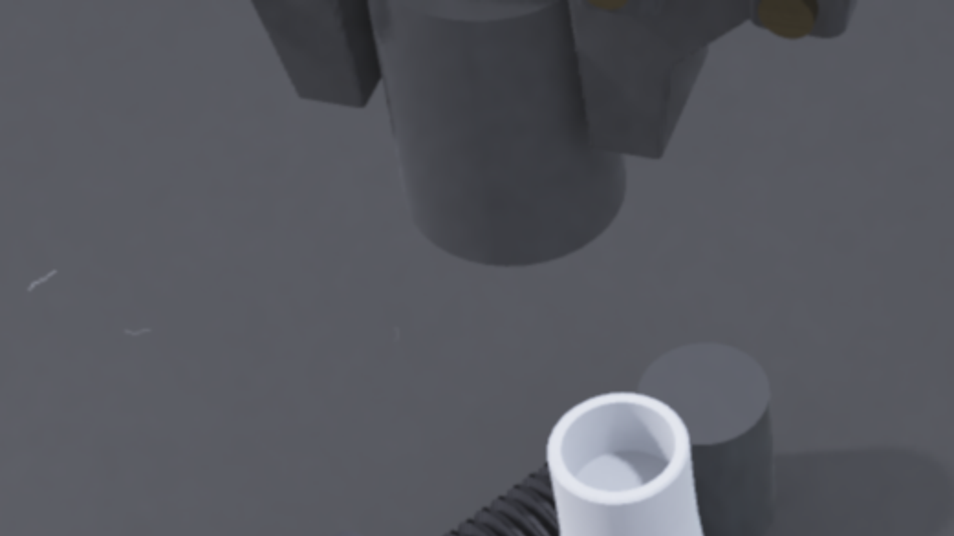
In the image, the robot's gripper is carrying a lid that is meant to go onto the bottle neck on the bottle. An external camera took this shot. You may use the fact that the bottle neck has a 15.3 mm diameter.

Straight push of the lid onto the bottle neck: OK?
Not yet. Shift the lid 6 mm right and 2 mm towards the camera. Then slide it straight on.

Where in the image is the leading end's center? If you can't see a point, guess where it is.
(516, 186)

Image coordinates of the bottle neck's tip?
(618, 446)

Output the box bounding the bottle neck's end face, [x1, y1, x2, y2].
[548, 392, 688, 502]

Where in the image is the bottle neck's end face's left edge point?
(548, 457)

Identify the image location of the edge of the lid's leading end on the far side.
(504, 109)

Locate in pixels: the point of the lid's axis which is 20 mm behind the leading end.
(495, 27)

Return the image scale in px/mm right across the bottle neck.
9.3

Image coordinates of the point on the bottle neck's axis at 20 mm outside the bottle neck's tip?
(600, 323)

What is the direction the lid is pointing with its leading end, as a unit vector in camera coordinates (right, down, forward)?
[-0.03, 0.59, 0.81]

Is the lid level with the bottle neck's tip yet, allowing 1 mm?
no

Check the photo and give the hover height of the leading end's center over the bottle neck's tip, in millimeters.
39 mm

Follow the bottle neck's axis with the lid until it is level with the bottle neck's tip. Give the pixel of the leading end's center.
(561, 443)
